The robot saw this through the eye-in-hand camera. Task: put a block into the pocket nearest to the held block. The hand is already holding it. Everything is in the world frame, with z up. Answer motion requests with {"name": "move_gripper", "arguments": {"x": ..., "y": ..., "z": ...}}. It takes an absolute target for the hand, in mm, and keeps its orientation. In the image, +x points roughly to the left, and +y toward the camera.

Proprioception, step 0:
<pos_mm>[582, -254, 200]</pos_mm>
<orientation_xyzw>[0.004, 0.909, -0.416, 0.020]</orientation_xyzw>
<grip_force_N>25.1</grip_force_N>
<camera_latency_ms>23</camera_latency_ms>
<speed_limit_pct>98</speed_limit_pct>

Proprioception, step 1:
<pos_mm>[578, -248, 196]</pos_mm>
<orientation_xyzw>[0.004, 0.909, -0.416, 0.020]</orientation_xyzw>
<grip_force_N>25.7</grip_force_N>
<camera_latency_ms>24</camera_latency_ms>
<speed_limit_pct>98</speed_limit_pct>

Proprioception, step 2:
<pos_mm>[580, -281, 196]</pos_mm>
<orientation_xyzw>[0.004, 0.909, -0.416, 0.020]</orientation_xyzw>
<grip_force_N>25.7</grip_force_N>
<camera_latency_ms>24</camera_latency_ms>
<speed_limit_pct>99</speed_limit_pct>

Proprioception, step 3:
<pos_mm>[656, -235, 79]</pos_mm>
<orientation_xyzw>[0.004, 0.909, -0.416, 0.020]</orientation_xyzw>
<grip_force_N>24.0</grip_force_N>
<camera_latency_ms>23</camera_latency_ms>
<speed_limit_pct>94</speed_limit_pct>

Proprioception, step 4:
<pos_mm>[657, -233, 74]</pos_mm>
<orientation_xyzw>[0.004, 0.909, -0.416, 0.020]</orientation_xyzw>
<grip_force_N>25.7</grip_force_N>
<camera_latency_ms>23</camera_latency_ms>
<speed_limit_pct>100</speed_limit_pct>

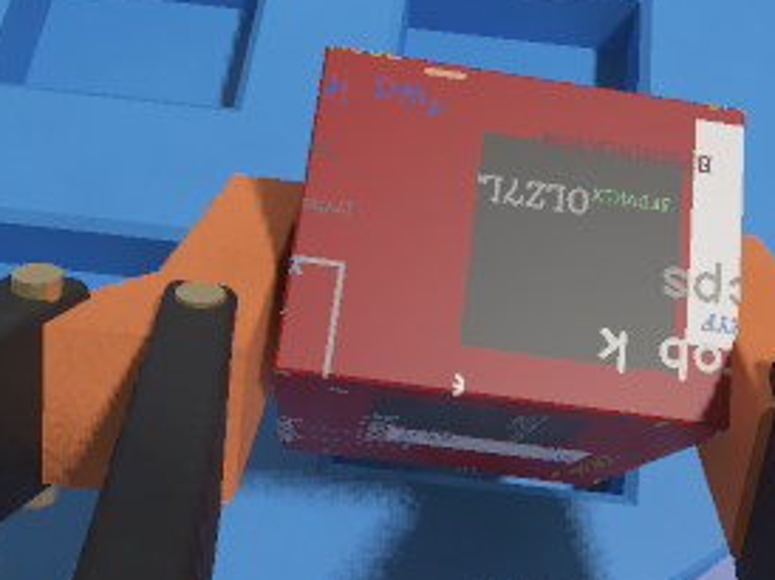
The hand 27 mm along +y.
{"name": "move_gripper", "arguments": {"x": 657, "y": -206, "z": 74}}
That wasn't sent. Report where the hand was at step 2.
[580, -281, 196]
